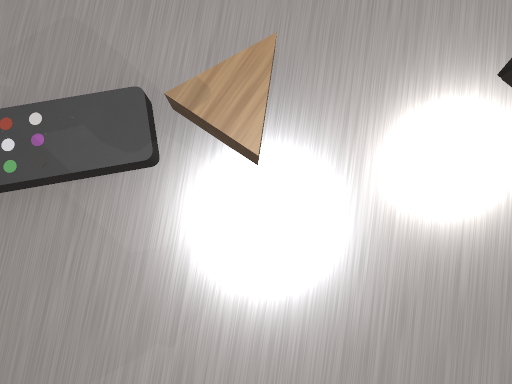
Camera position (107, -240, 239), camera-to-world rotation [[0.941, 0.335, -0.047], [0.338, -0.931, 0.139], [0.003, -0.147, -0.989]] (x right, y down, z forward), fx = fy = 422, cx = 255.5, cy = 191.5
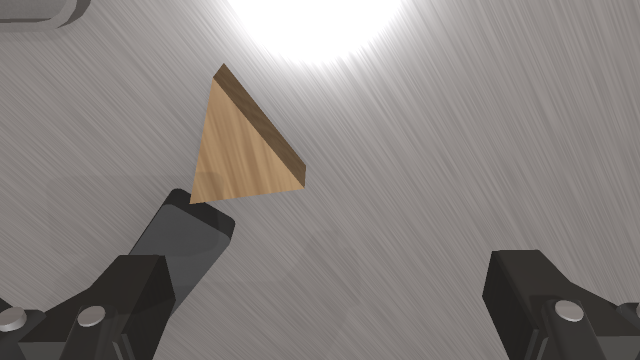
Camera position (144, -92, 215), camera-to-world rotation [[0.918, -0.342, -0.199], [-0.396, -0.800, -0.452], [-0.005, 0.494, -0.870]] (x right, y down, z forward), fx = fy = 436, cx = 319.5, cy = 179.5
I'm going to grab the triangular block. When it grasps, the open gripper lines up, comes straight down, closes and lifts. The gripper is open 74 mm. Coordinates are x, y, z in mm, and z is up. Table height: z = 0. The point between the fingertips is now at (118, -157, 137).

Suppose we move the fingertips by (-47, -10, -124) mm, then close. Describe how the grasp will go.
It's held firmly, and lifts cleanly.

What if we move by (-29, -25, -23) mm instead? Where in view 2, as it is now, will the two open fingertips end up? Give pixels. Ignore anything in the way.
(158, 310) and (390, 308)

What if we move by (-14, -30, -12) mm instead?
(199, 335) and (450, 333)

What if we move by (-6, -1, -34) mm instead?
(191, 210) and (432, 207)

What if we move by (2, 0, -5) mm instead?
(183, 260) and (485, 257)
